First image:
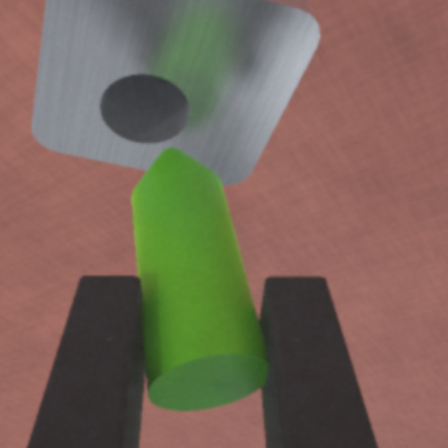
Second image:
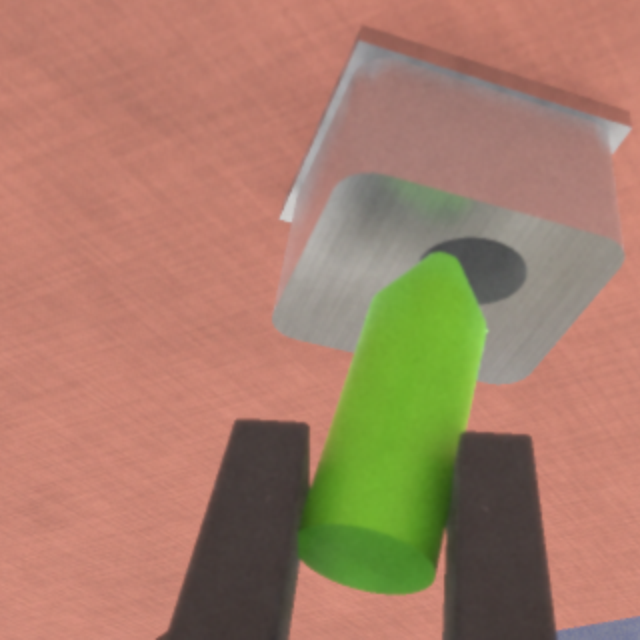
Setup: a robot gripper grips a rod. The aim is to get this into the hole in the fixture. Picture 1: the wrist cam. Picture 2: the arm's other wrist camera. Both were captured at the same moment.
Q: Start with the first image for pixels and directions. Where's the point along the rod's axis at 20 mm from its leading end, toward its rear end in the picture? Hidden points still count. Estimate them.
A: [185, 239]

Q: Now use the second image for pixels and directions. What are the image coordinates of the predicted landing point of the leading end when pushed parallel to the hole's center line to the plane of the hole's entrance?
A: [444, 238]

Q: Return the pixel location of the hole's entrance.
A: [471, 272]

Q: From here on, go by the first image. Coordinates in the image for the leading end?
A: [171, 156]

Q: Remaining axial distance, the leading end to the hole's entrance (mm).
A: 4.8 mm

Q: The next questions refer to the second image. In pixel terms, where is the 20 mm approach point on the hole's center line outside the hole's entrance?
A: [469, 386]

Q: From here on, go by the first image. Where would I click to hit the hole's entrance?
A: [145, 110]

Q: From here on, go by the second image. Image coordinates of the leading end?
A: [443, 263]

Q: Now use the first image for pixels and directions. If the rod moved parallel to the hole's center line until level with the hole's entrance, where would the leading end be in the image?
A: [172, 140]

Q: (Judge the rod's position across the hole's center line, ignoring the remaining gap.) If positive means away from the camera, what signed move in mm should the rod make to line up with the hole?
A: -7.4 mm

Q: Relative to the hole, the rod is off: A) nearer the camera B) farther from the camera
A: B

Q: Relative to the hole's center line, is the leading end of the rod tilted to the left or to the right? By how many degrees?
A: 10° left

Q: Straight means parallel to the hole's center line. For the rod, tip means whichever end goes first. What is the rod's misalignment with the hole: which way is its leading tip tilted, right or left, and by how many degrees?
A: Left, 10 degrees

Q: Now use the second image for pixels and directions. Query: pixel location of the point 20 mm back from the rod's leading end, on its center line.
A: [411, 380]

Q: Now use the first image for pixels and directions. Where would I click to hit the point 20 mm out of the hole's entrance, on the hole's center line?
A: [134, 186]
